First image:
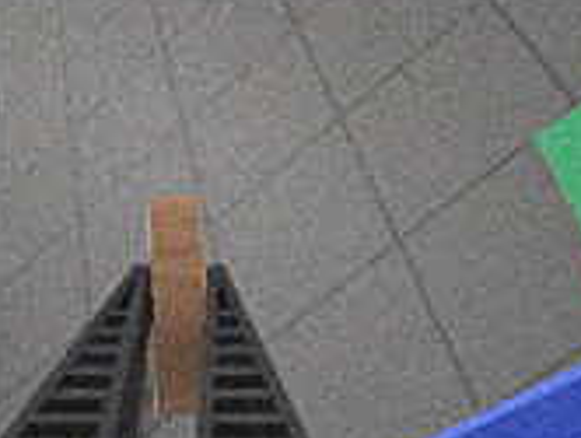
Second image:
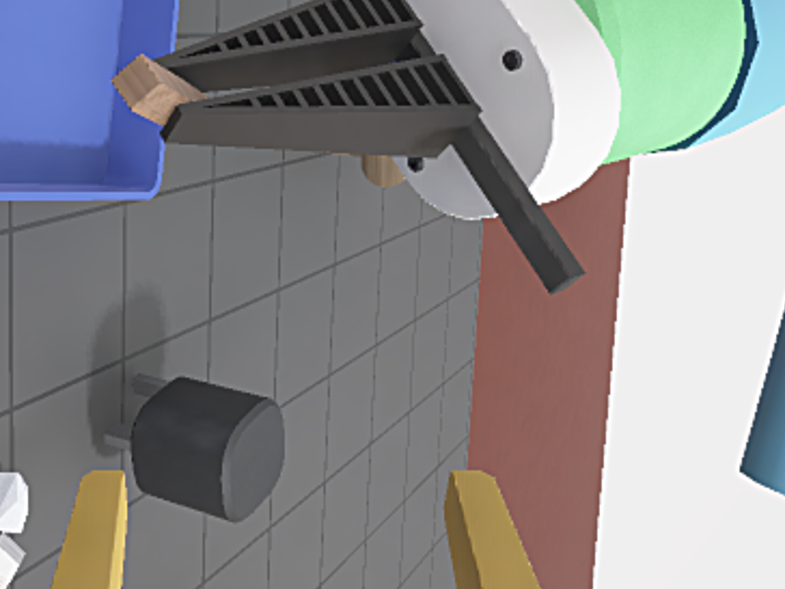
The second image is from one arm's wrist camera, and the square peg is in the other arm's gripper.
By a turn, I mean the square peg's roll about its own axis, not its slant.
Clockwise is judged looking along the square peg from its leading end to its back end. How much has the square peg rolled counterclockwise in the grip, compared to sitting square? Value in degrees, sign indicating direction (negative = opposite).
6
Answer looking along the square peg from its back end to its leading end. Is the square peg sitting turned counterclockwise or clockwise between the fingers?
clockwise
